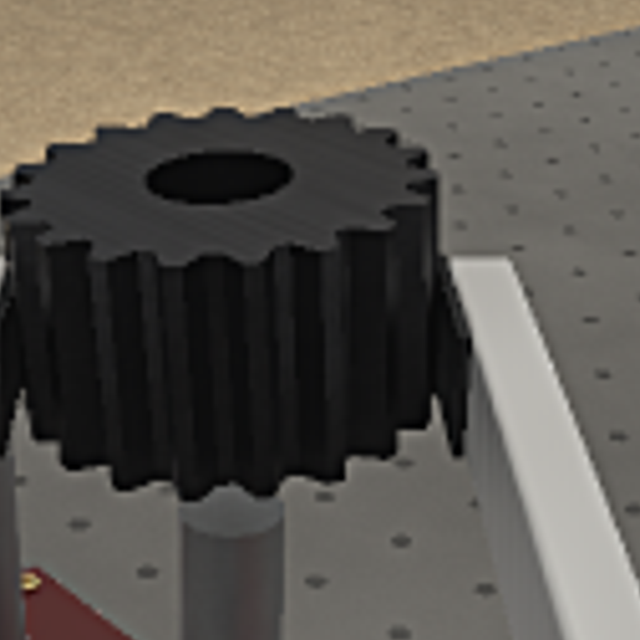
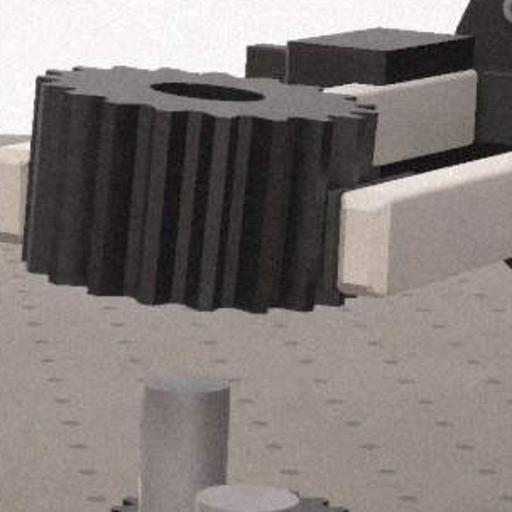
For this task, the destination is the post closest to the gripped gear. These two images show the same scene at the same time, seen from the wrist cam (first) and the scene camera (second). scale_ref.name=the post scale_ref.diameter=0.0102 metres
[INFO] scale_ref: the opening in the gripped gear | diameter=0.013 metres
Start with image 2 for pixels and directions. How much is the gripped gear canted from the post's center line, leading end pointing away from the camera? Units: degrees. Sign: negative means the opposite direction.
0

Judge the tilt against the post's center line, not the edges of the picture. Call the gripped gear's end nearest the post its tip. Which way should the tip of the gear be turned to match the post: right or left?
Right

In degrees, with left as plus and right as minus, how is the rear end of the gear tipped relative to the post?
-4°

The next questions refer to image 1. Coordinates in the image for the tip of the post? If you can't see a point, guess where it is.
(231, 509)

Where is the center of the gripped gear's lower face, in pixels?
(231, 391)

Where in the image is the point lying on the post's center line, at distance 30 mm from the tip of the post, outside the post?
(232, 210)

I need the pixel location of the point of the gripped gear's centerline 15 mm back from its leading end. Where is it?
(222, 240)

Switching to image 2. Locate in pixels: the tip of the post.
(186, 382)

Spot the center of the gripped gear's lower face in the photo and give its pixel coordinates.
(190, 276)

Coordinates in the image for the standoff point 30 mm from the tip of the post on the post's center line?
(194, 121)

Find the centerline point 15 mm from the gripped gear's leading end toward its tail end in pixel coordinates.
(202, 144)

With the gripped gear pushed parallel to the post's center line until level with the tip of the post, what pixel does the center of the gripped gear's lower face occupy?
(186, 382)

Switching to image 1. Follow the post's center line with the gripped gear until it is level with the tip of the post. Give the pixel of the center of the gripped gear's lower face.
(231, 508)
